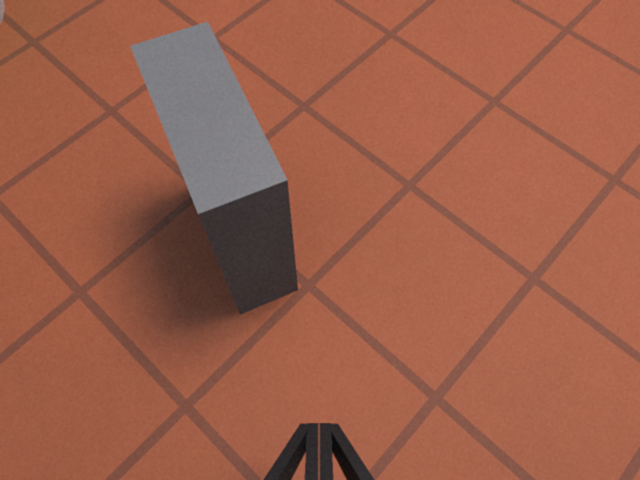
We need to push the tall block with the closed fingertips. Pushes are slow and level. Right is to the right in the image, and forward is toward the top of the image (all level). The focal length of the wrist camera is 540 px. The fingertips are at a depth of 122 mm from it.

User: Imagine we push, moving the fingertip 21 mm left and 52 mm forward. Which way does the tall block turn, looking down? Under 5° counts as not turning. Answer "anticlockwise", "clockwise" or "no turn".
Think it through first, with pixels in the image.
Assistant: The push goes from [319, 431] to [242, 226].
In the image, it goes mostly up.
The center of mass is at [225, 184]. Projected to the push's height, it's at [218, 160].
The push's line passes through the center of mass.
Pushing up, through the center of mass, slides it with almost no turn.
Answer: no turn

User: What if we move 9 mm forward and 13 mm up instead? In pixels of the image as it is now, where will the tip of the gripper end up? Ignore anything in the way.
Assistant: [319, 381]

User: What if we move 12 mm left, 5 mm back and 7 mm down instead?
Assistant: [268, 457]

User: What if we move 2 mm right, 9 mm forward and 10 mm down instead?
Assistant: [326, 397]

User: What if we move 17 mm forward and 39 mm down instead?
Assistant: [319, 389]
